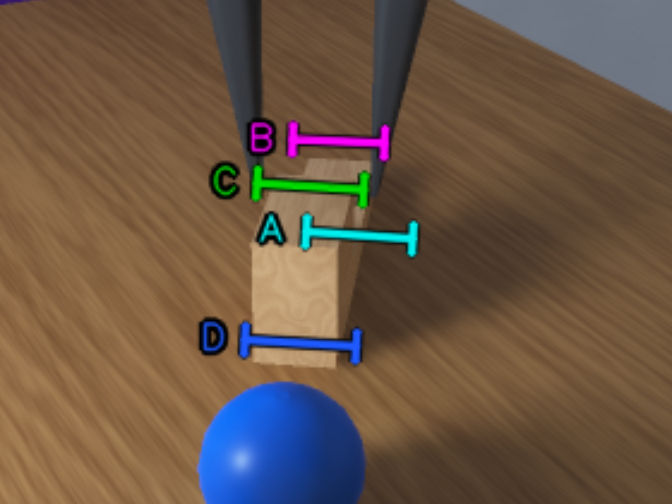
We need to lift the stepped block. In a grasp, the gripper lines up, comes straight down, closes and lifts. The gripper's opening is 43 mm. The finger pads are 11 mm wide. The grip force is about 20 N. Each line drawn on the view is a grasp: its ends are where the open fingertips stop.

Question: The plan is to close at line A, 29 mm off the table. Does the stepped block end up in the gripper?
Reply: No
